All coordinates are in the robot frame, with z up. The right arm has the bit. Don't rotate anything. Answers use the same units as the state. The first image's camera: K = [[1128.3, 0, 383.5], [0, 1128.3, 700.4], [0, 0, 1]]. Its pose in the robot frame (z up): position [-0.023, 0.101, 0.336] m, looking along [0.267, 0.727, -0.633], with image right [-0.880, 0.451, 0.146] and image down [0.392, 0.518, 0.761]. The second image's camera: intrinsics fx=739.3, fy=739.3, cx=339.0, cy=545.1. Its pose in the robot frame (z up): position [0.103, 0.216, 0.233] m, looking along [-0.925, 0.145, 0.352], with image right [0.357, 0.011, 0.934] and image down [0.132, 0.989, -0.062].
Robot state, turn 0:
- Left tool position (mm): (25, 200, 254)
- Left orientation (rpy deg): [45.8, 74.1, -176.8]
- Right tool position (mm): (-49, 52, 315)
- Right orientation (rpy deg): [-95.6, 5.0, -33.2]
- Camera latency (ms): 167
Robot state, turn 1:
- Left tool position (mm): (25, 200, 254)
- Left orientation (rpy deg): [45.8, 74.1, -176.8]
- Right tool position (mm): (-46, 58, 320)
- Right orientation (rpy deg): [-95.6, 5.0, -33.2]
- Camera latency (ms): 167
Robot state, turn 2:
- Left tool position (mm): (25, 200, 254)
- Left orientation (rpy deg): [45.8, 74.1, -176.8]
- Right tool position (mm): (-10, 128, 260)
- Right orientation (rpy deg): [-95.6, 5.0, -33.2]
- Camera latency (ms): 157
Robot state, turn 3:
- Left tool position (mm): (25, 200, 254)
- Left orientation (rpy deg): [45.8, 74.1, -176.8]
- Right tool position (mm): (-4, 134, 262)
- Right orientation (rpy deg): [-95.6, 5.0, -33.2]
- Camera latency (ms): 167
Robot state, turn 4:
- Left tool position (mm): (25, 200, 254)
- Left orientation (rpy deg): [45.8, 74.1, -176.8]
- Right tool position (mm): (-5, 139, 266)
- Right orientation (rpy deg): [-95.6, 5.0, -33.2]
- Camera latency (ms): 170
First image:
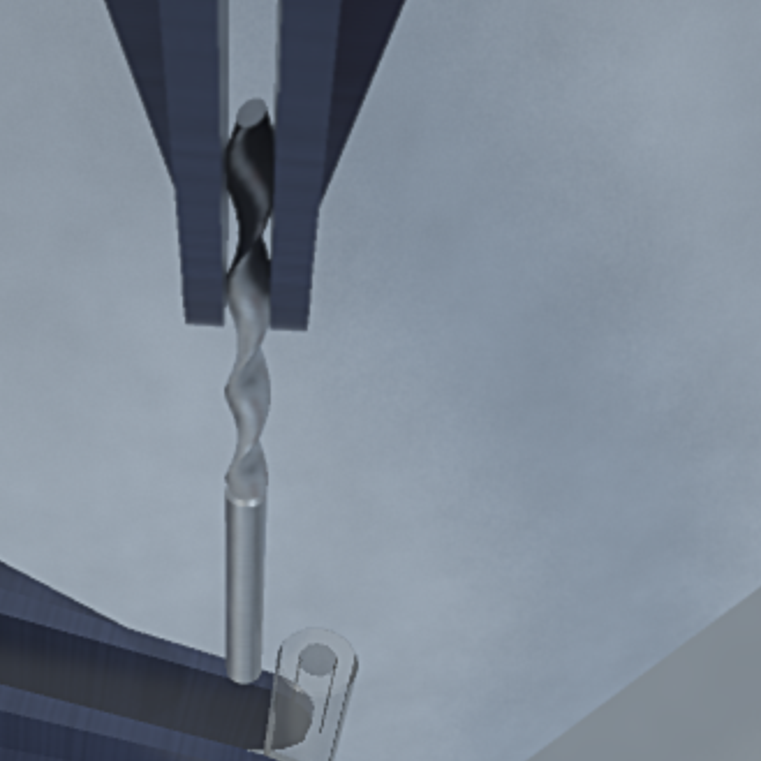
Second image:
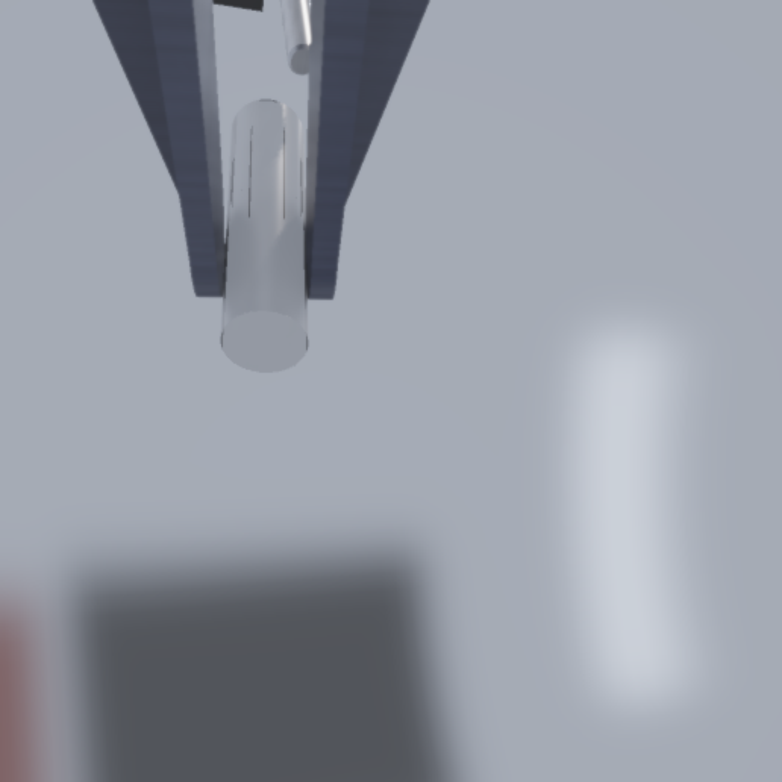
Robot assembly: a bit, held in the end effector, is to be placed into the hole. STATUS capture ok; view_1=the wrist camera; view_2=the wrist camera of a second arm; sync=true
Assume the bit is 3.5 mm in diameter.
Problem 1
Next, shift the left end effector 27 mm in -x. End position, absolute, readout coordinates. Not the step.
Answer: (-2, 200, 254)
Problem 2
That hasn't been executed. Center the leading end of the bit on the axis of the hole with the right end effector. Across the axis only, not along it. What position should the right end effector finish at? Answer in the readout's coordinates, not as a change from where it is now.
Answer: (-12, 143, 264)
